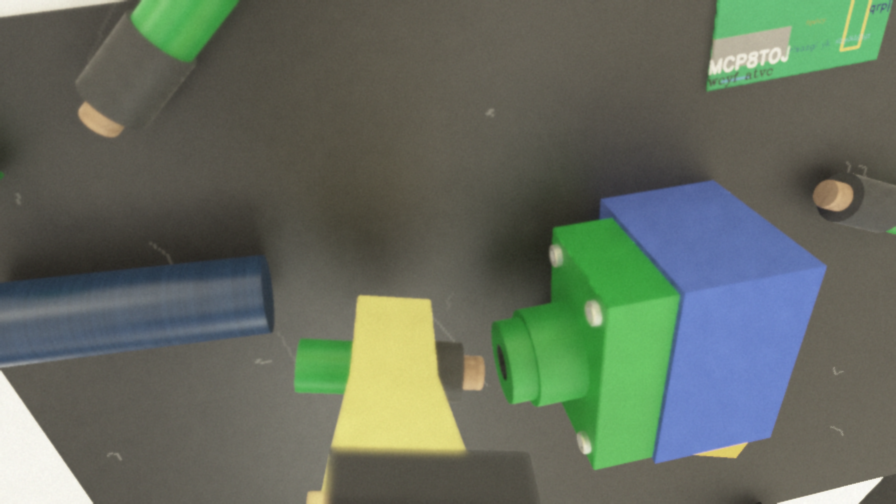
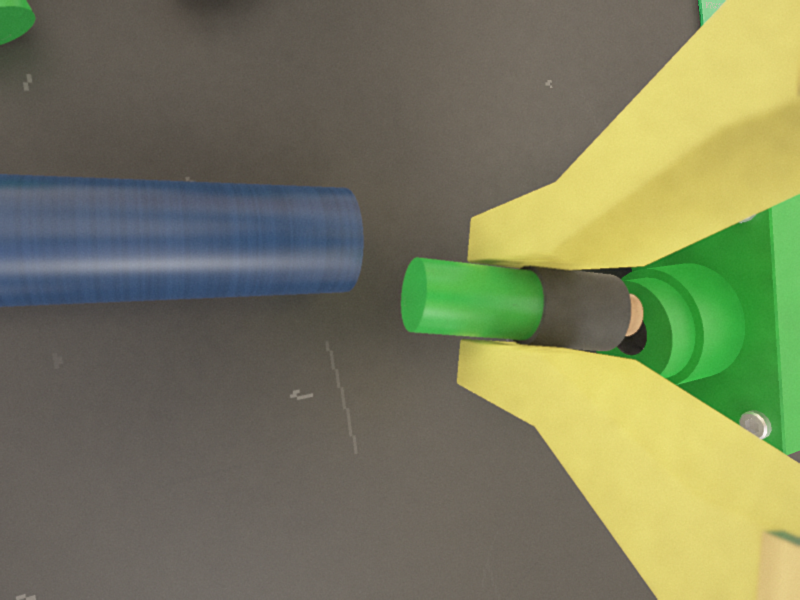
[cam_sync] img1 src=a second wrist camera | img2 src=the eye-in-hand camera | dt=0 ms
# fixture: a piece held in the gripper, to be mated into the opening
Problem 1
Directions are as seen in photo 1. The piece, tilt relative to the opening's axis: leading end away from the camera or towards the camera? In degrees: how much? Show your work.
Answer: If it were straight, the piece would be seen about 82° from end-on
It's seen about 79° from end-on
Its tail end leans 82 - 79 = 3° towards the camera, so its leading end points away from the camera
Answer: 3 degrees away

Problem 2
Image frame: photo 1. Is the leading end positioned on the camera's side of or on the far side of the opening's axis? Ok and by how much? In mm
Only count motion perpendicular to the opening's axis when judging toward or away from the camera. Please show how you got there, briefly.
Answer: Photo 1: leading end at (481, 373), opening at (501, 362)
Photo 2: leading end at (628, 315), opening at (628, 332)
Let g be the gap along the axis, d the offset away from photo 1's camera, and s the offset downward in photo 1
s ≈ 1.7 mm
In photo 1 it looks 5.8 mm out along the axis: 0.98 g + 0.18 d = 5.8
In photo 2 it looks -3.4 mm across the axis (down is positive): 0.54 d + 0.84 s = -3.4
Solving: g = 7.6 mm, d = -8.9 mm
Answer: 8.9 mm to the camera's side

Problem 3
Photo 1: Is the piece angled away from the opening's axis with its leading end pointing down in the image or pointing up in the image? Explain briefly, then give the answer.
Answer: Leading end at (481, 373)
30 mm back along its center line: (365, 367)
If it were straight, that would be at (367, 395)
The difference has a component of 27.6 px up in the image
At about 4.0 px/mm, that's 27.6 / 4.0 = 6.9 mm
Its tail end leans asin(6.9 / 30) = 13° that way, so its leading end points down in the image
Answer: Down

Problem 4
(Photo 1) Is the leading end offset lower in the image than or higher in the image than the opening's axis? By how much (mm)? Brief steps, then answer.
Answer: Leading end at (481, 373), opening at (501, 362)
Gap along the axis ≈ 7.5 mm
Pushed straight in, it lands at (509, 367)
Its miss has a component of 6.4 px down in the image
Scale that way ≈ 3.78 px/mm
Offset = 6.4 / 3.78 = 1.7 mm
Answer: 1.7 mm lower
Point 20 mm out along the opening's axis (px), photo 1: (431, 376)
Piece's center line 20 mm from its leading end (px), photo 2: (543, 306)
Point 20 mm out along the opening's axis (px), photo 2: (557, 346)
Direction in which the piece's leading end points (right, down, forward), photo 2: [0.95, 0.09, 0.31]
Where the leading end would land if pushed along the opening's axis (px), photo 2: (654, 310)

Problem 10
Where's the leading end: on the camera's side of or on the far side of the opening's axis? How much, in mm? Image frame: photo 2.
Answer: 8.4 mm to the camera's side

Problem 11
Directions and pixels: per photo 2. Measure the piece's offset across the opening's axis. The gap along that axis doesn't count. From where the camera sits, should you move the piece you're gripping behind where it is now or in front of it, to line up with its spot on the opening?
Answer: Behind

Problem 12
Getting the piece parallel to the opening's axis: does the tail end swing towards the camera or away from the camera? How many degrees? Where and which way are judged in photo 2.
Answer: 5 degrees towards

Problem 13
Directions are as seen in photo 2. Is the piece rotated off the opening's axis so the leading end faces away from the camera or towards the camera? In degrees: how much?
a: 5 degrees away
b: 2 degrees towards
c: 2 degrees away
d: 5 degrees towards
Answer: d
